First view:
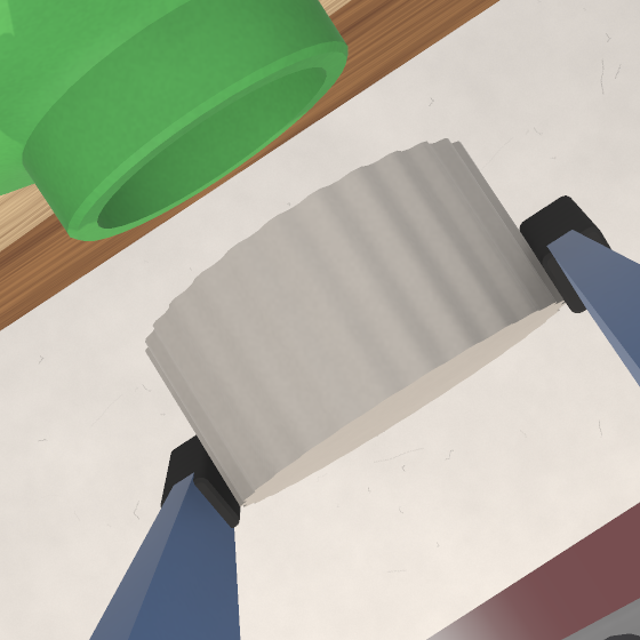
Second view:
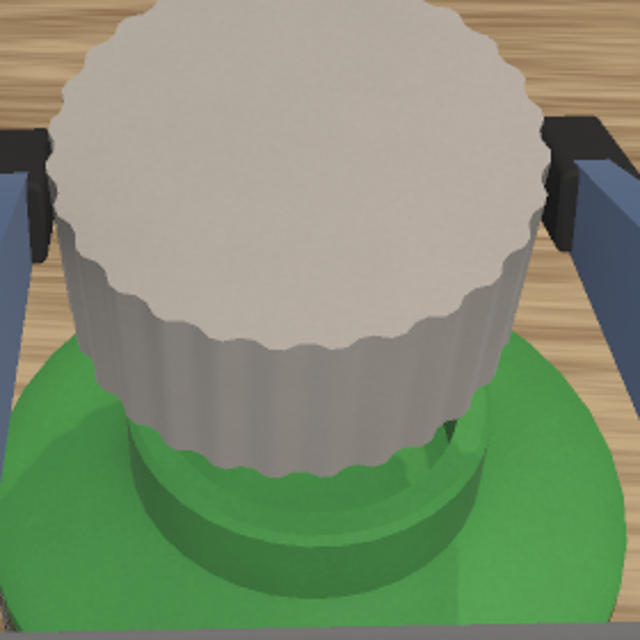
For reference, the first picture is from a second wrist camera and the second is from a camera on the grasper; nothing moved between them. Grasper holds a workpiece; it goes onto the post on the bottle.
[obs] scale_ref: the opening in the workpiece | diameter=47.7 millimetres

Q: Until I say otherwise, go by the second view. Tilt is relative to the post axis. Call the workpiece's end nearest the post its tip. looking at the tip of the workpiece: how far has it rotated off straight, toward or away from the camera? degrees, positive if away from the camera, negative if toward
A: +9°

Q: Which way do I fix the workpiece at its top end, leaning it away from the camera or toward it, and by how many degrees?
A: Away from the camera, 9°

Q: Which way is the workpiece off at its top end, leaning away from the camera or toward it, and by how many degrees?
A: Toward the camera, 9°

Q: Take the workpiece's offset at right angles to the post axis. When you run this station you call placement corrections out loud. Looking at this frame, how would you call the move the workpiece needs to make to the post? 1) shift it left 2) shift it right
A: 2

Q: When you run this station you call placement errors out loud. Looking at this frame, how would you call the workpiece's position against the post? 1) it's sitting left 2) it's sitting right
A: 1
